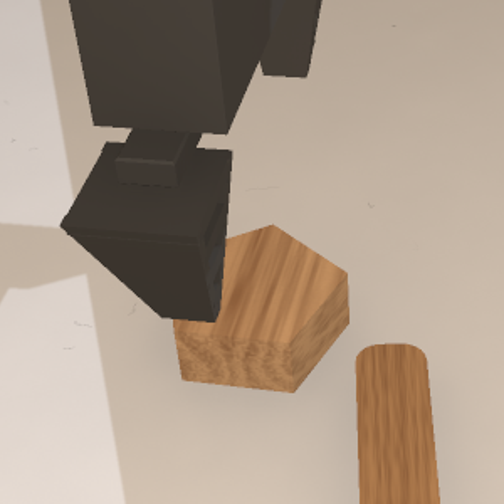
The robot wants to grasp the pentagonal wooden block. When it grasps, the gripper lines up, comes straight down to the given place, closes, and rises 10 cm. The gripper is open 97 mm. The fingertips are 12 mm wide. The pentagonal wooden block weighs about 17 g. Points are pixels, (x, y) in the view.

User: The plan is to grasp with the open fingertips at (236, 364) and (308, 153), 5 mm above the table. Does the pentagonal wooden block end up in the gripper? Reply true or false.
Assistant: false
